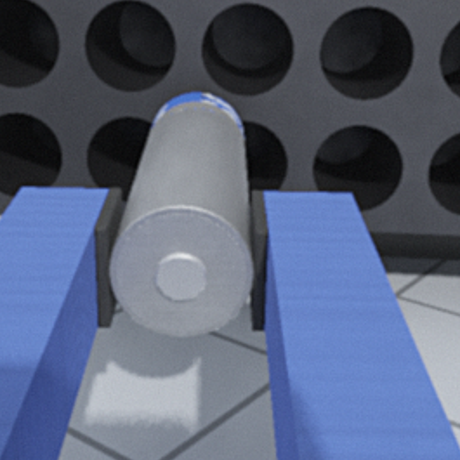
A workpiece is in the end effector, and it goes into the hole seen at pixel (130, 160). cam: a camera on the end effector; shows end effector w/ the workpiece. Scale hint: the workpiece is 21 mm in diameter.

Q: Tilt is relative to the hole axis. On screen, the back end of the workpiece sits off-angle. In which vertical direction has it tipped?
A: Down
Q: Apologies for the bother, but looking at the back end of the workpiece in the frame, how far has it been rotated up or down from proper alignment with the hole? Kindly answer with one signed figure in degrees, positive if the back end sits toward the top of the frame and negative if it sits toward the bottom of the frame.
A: -4°
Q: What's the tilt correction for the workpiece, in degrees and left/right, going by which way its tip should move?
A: 2° right
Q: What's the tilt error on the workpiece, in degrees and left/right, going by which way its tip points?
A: 2° left
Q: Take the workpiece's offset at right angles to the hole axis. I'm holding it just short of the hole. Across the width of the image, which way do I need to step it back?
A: To the left.
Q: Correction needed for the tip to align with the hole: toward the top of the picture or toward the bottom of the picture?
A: Down
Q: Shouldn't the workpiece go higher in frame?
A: No
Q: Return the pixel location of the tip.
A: [197, 137]
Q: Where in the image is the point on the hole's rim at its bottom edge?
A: [131, 202]
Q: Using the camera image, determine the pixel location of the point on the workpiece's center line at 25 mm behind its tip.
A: [193, 173]
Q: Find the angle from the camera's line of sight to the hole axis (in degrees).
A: 17 degrees
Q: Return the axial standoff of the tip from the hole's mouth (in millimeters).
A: 7.5 mm
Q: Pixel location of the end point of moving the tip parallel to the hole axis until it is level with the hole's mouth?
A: [199, 130]
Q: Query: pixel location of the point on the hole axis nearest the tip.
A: [125, 168]
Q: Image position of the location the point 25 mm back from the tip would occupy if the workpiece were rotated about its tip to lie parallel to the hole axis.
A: [188, 164]
